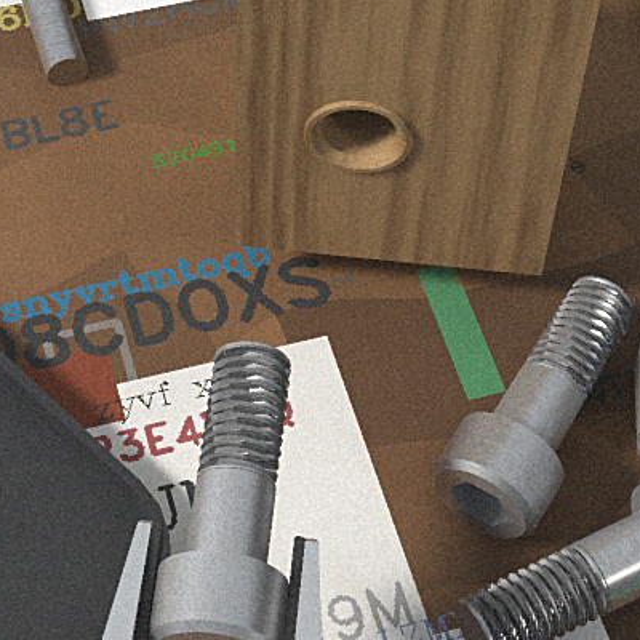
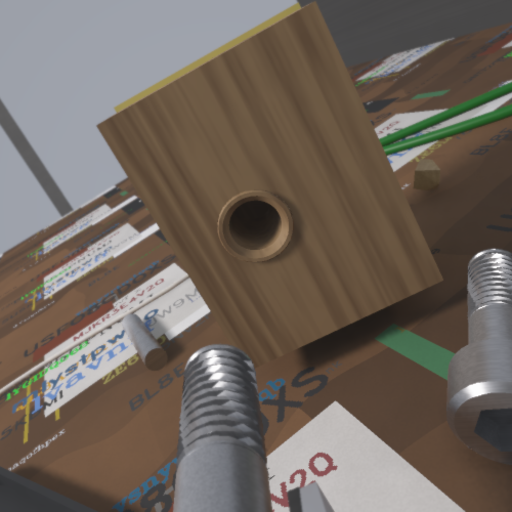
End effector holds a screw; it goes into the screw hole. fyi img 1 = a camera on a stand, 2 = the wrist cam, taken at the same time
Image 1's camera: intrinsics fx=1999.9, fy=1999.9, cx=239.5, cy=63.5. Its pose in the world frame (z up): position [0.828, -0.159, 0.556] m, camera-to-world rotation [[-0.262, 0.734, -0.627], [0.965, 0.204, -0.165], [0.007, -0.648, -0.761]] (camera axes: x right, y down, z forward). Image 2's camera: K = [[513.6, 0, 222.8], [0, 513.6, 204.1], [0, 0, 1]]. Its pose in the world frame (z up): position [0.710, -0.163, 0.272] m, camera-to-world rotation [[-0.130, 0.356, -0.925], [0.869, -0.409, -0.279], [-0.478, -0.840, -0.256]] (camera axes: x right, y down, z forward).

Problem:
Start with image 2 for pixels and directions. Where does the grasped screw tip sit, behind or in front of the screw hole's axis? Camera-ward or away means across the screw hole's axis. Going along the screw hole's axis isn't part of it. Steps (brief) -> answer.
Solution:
Image 2: leading end at [219, 372], screw hole at [255, 227]
Image 1: leading end at [253, 359], screw hole at [358, 139]
Let g be the gap along the axis, d the offset away from image 2's camera, and s the offset to the right in image 2
s ≈ -12.0 mm
In image 2 it looks 29.7 mm out along the axis: 0.34 g + 0.93 d + 0.11 s = 29.7
In image 1 it looks 45.9 mm out along the axis: 0.78 g + 0.57 d + 0.25 s = 45.9
Solving: g = 52.3 mm, d = 14.2 mm
Answer: behind
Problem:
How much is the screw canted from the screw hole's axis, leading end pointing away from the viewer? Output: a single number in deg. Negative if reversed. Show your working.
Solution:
If it were straight, the screw would be seen about 35° from end-on
It's seen about 38° from end-on
Its rear end leans 38 - 35 = 3° away from the viewer, so its leading end points toward the viewer
Answer: -3
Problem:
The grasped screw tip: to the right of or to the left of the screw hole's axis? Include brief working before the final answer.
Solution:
Leading end at [219, 372], screw hole at [255, 227]
Gap along the axis ≈ 52.0 mm
Pushed straight in, it lands at [220, 272]
Its miss has a component of 38.6 px to the left
Scale that way ≈ 3.21 px/mm
Offset = 38.6 / 3.21 = 12.0 mm
Answer: left
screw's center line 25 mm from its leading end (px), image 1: [237, 472]
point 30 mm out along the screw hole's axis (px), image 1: [347, 254]
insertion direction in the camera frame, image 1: [0.11, -0.76, 0.64]
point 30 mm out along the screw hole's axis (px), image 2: [263, 267]
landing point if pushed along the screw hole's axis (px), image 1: [279, 155]
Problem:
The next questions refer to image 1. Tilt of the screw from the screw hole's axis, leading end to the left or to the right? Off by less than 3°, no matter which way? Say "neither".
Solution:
neither
